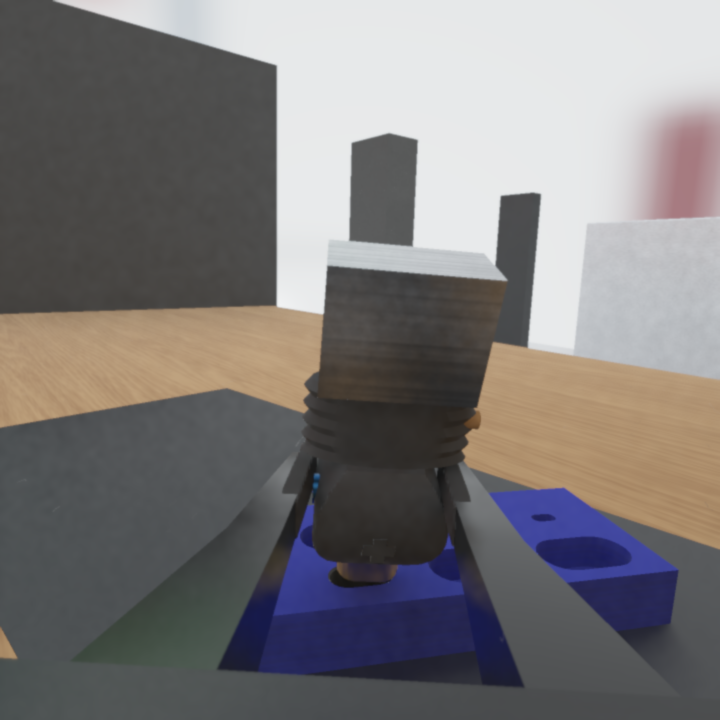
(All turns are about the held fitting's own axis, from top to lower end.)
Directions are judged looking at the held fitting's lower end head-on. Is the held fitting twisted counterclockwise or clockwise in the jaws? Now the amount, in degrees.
5 degrees clockwise
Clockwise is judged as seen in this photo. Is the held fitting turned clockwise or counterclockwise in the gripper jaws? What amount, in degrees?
5 degrees counterclockwise
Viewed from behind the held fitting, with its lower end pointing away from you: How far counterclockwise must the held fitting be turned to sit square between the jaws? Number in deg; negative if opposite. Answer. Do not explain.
-5
